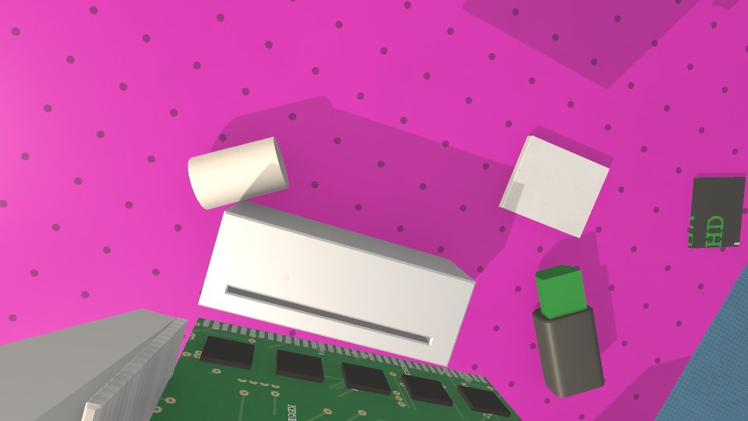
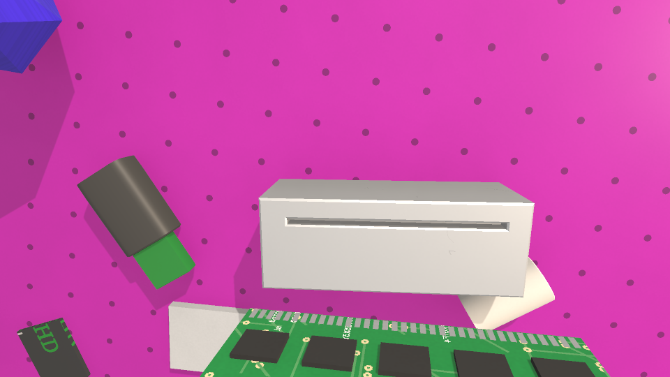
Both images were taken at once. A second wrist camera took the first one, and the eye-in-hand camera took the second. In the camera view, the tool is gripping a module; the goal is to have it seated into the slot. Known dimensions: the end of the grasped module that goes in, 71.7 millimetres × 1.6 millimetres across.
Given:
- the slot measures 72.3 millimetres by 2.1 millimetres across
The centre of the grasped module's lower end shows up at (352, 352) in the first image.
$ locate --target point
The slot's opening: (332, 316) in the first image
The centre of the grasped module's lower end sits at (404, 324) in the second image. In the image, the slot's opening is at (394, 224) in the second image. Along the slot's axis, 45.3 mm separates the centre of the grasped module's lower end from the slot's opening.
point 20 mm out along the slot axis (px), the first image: (334, 340)
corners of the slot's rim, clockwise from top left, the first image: (231, 287), (428, 337), (427, 343), (229, 293)
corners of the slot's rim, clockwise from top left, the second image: (289, 218), (504, 223), (504, 230), (289, 224)
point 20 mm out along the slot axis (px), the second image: (400, 246)
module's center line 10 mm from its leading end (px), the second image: (404, 352)
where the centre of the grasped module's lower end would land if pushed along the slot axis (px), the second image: (390, 249)
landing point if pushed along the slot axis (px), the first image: (343, 292)
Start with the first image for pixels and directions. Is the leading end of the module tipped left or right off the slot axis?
left
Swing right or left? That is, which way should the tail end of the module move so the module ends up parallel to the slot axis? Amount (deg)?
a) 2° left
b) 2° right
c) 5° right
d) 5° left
d
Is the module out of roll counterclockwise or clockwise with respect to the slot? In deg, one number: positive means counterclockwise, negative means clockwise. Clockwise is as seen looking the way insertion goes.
0
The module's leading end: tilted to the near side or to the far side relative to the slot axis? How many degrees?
near side, 2°
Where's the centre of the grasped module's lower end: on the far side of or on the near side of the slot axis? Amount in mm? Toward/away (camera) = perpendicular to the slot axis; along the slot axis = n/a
near side, 8 mm
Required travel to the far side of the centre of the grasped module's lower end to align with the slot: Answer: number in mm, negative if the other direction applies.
8
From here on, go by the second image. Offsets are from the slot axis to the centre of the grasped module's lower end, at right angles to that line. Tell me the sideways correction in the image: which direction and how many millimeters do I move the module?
Right, 3 mm
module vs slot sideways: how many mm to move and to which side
3 mm, right
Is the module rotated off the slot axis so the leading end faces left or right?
right
